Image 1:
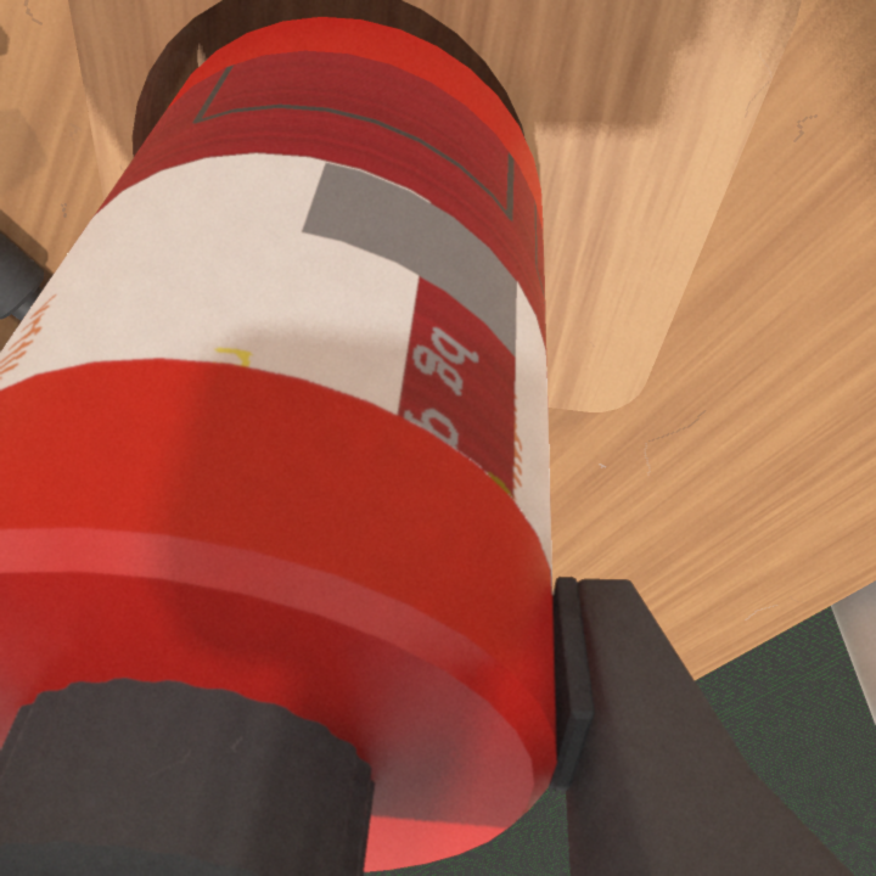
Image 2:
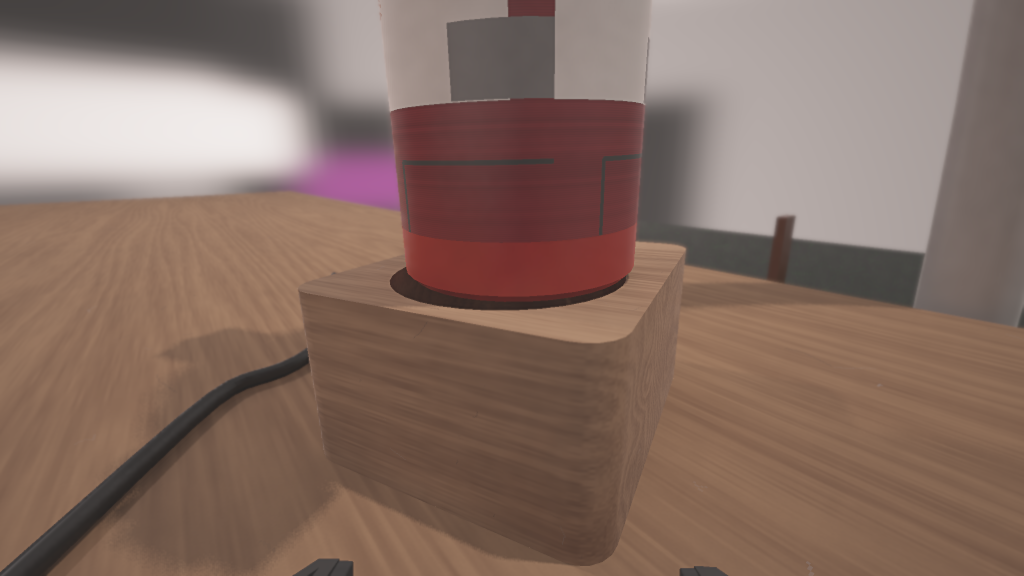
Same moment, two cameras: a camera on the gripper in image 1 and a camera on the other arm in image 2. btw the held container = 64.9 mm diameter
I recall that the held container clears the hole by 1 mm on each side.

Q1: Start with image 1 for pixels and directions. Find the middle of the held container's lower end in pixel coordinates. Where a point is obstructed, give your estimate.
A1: (351, 214)
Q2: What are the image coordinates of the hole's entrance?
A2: (334, 195)
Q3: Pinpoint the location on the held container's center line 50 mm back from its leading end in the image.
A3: (294, 420)
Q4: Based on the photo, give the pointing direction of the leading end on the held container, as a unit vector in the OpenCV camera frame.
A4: [0.07, -0.72, 0.69]
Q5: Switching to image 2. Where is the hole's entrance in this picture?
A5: (507, 272)
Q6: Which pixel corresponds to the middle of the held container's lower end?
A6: (519, 265)
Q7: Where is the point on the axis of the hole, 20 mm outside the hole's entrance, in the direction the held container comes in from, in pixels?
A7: (506, 203)
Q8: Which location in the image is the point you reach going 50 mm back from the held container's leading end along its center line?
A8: (516, 79)
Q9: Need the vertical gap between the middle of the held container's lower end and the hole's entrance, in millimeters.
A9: 2 mm
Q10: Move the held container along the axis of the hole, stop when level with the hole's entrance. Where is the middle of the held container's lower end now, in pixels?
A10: (519, 270)
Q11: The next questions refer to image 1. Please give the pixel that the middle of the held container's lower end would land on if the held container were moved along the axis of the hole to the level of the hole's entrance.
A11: (352, 209)
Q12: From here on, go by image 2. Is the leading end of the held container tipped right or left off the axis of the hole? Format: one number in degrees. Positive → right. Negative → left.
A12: 0.4
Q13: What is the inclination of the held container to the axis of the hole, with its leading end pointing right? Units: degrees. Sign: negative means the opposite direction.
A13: 0.4
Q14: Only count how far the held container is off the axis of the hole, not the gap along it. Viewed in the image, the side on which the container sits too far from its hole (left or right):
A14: Right
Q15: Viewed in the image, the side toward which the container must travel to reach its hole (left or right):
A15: Left
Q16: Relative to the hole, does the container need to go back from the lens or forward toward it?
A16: Forward toward the lens, 2 mm.
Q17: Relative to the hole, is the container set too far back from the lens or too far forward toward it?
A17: Too far back from the lens, 2 mm.
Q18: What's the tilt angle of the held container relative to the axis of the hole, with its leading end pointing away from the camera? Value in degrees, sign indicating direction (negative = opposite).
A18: 2.3
